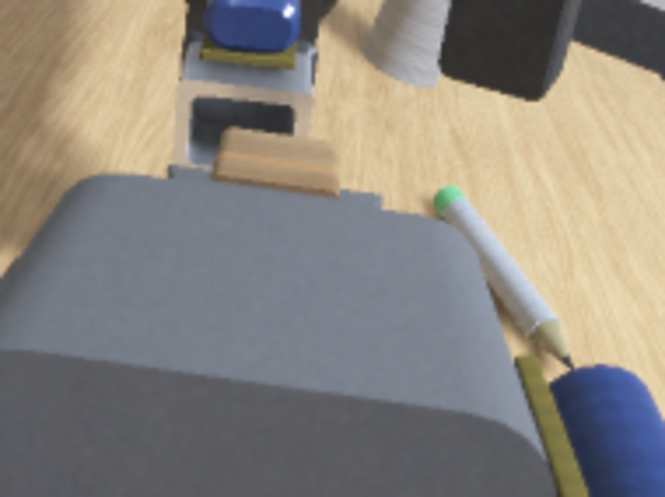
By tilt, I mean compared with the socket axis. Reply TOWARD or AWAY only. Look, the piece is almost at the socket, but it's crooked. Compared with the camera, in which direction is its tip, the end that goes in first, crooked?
AWAY
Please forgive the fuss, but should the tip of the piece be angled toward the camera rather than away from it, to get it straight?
Yes
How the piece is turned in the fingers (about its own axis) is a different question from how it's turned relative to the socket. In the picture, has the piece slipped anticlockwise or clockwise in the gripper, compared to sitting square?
clockwise
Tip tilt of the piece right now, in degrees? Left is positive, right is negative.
-3°
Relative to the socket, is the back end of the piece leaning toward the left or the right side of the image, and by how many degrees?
Toward the left side, 3 degrees
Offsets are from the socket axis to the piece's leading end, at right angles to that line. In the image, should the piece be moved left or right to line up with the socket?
Left
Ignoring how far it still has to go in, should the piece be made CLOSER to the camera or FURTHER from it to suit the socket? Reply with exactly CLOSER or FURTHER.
FURTHER
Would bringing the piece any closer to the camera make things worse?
Yes
